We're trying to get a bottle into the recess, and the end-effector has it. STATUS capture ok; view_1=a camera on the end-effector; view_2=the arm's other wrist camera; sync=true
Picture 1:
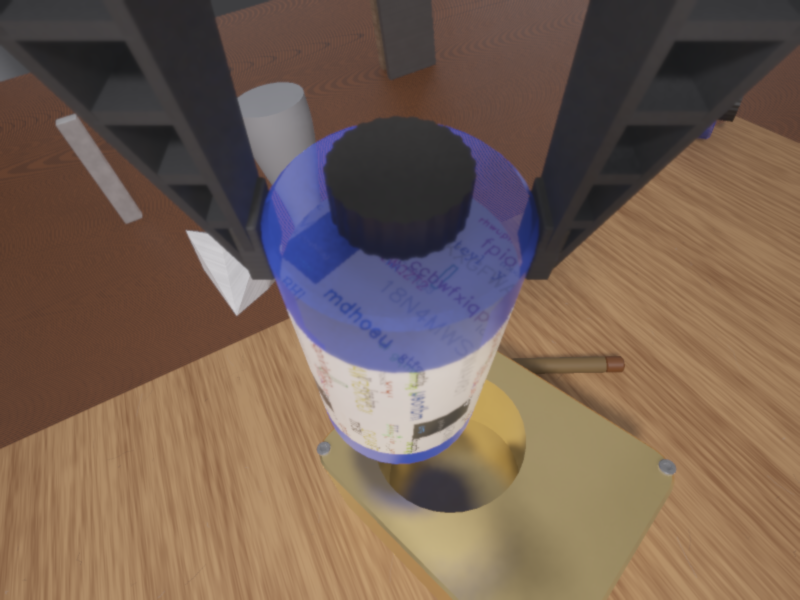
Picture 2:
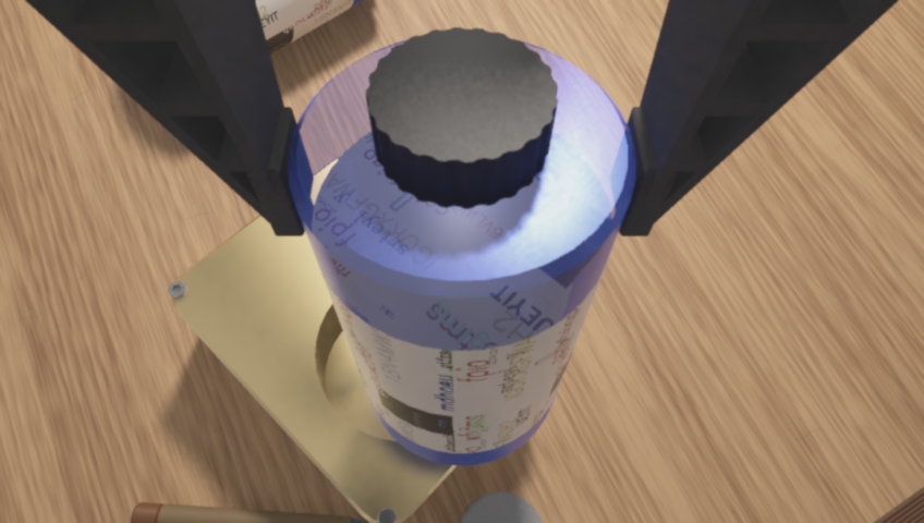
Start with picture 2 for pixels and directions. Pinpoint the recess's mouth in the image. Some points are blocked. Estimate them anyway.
(405, 349)
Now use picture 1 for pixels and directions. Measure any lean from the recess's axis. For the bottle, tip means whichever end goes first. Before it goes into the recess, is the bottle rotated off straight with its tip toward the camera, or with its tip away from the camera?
It's rotated with its tip away from the camera.
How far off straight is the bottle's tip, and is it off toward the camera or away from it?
11°, away from the camera
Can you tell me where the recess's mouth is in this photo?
(448, 434)
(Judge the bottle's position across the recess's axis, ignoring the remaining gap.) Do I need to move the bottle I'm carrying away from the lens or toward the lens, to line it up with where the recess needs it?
I need to move it toward the lens.
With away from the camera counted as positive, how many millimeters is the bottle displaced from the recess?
14.7 mm
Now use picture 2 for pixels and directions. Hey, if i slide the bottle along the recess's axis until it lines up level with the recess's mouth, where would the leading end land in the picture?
(454, 383)
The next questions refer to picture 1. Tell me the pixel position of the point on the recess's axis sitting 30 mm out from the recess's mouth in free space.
(444, 400)
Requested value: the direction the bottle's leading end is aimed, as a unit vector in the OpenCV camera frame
[0.00, 0.53, 0.85]
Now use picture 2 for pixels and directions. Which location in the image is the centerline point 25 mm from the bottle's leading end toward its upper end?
(462, 340)
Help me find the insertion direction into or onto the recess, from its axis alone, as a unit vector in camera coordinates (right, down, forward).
[-0.13, 0.38, 0.92]
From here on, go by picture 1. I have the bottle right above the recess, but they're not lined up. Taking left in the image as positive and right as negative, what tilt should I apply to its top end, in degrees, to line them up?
6°
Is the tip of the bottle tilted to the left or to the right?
The tip is tilted to the left.
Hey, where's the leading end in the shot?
(399, 388)
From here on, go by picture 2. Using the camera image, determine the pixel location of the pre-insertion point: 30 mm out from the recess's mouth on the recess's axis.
(409, 328)
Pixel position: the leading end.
(462, 371)
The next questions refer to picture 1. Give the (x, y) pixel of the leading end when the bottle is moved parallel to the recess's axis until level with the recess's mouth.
(406, 412)
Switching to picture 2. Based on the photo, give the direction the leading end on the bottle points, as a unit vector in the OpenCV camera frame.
[0.00, 0.53, 0.85]
